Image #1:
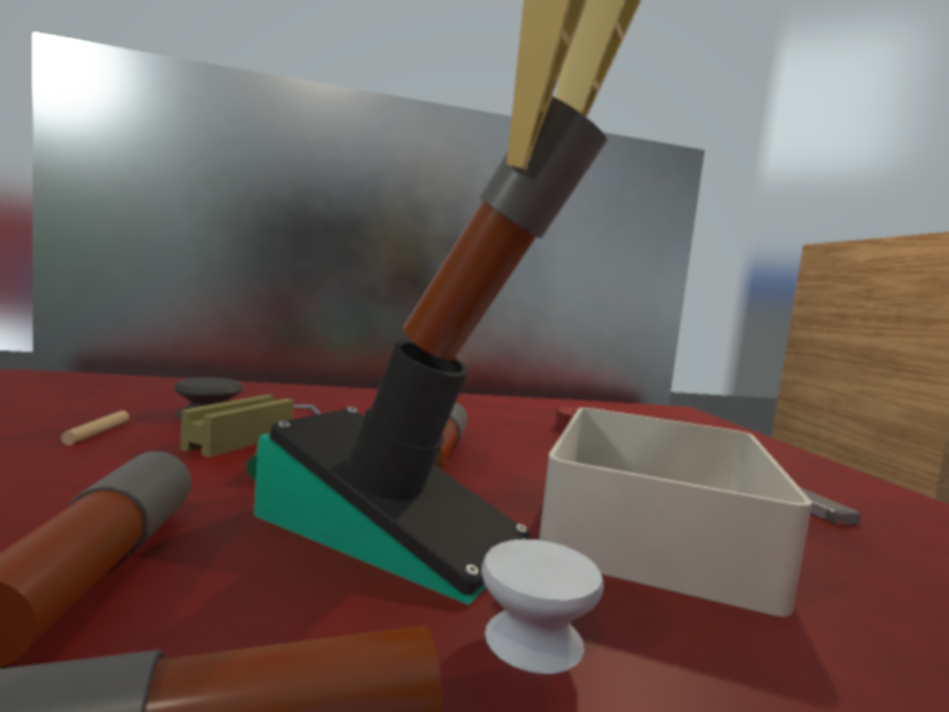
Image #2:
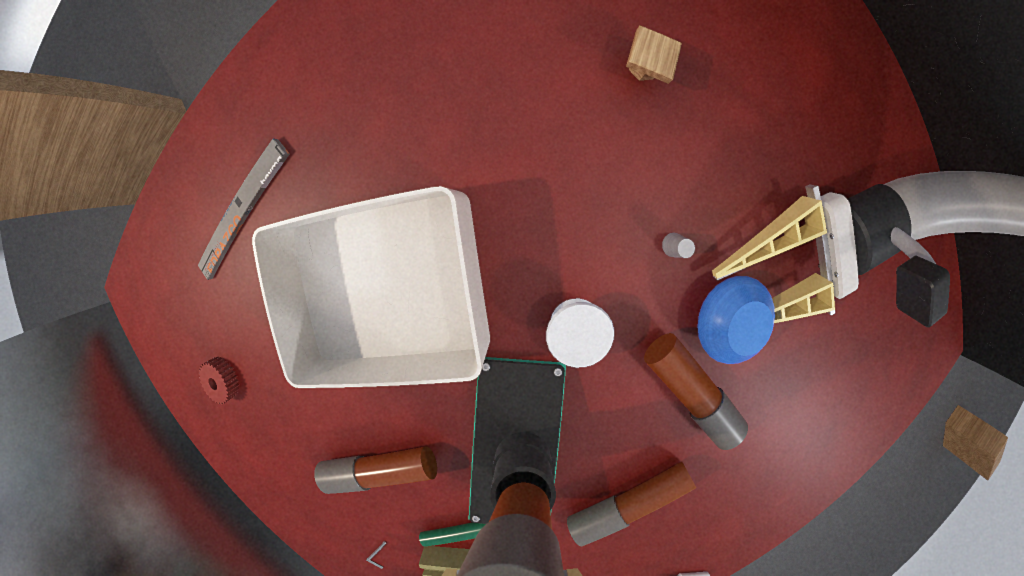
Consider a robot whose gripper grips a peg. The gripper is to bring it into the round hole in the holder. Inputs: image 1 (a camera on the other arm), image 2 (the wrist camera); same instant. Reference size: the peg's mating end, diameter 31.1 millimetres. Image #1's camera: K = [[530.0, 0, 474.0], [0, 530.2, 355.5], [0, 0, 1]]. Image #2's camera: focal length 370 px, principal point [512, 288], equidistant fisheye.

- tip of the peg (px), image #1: [429, 341]
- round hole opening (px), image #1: [432, 357]
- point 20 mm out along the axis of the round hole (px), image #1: [446, 322]
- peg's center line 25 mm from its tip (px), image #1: [455, 302]
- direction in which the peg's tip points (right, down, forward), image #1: [-0.54, 0.79, 0.28]
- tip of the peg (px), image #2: [523, 506]
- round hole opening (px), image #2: [523, 495]
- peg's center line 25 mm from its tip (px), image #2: [521, 518]
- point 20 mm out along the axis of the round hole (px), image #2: [523, 510]
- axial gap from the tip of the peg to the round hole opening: 7 mm
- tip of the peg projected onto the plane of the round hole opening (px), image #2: [523, 501]
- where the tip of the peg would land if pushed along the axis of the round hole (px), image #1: [425, 353]
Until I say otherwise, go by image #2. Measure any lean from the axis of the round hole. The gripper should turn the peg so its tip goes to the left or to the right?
So the tip goes to the left.
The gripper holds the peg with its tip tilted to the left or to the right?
The tip is tilted to the right.
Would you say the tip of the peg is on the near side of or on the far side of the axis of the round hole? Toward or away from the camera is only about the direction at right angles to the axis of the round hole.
far side
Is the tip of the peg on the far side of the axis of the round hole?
yes
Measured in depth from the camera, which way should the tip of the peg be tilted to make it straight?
Toward the camera
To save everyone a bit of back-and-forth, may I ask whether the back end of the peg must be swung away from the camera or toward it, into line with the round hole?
Away
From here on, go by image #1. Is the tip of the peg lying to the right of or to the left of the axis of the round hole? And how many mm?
4 mm left
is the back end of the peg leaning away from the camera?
no
